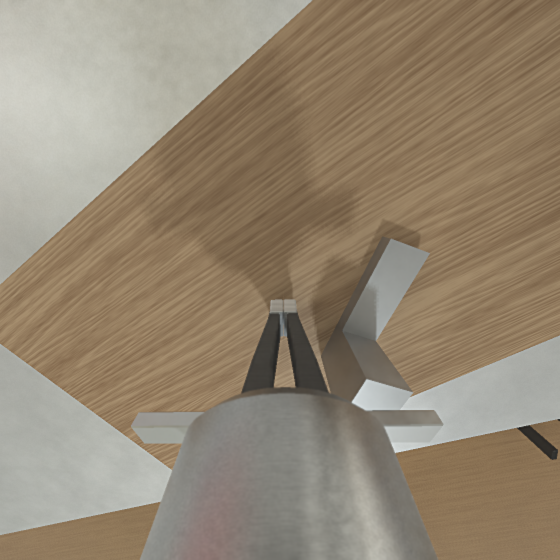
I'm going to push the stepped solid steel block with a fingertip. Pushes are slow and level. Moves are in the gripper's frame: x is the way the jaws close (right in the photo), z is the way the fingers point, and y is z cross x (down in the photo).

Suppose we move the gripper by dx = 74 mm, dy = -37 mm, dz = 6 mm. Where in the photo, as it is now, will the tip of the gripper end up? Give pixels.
(385, 264)

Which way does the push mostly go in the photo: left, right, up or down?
right

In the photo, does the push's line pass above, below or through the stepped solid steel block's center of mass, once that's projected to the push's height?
Above it

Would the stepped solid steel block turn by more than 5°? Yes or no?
Yes
